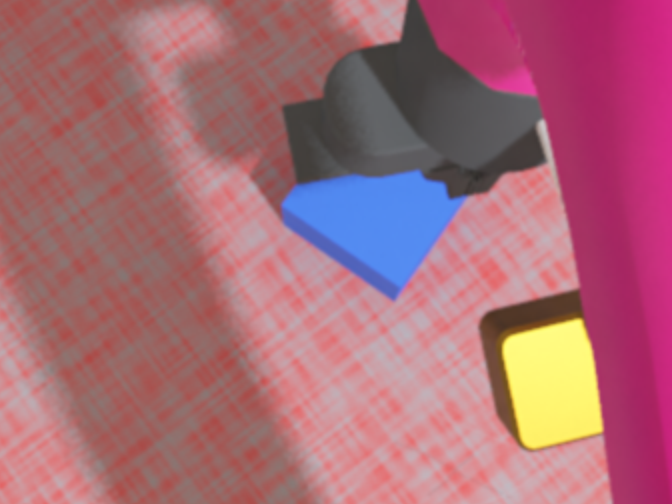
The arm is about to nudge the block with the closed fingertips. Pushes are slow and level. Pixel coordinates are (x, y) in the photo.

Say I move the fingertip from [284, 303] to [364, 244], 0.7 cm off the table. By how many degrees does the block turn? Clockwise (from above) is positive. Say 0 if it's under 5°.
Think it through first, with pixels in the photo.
In the photo, it goes mostly right.
The center of mass is at [380, 197]. Projected to the push's height, it's at [379, 204].
The push's line passes below the center of mass.
Pushing right, below the center of mass, turns it counterclockwise.
Answer: -12
